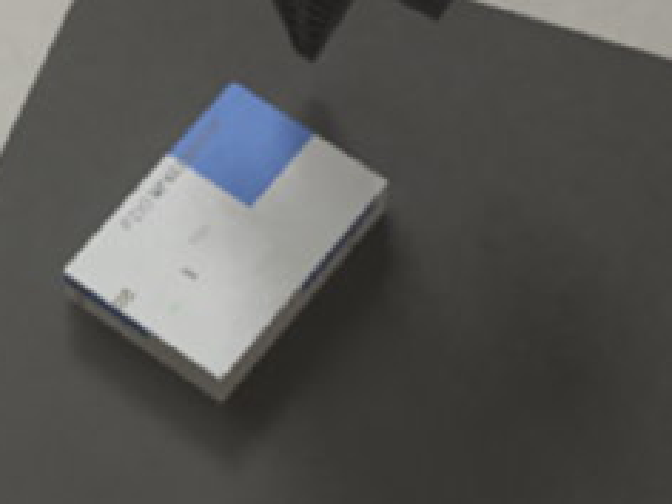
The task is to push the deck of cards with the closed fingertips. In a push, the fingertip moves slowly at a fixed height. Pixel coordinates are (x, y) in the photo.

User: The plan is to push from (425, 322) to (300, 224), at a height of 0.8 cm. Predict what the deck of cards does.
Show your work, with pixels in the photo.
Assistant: In the photo, it goes mostly left.
The center of mass is at (227, 239).
The push's line passes above the center of mass.
Pushing left, above the center of mass, turns it counterclockwise.
Answer: It slides, and turns counterclockwise by about 15° (seen from above).
